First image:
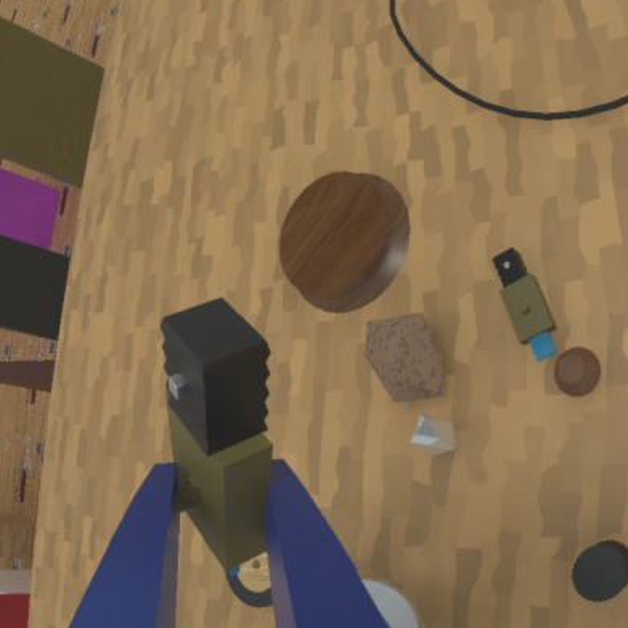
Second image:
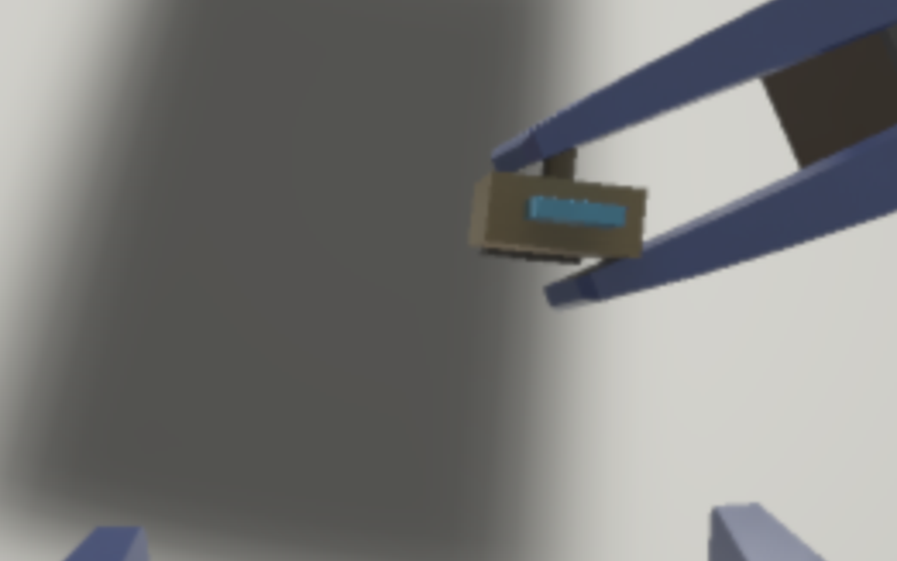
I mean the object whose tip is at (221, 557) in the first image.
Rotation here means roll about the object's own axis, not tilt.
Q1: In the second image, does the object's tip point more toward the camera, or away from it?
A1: toward

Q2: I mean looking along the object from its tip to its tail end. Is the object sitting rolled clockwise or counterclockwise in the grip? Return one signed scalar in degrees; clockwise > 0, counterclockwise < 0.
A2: 28

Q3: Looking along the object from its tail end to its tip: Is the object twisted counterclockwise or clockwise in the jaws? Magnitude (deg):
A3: 28° counterclockwise

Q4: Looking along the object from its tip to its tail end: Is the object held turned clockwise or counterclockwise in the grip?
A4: clockwise

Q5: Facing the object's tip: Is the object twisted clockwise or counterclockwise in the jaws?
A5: clockwise
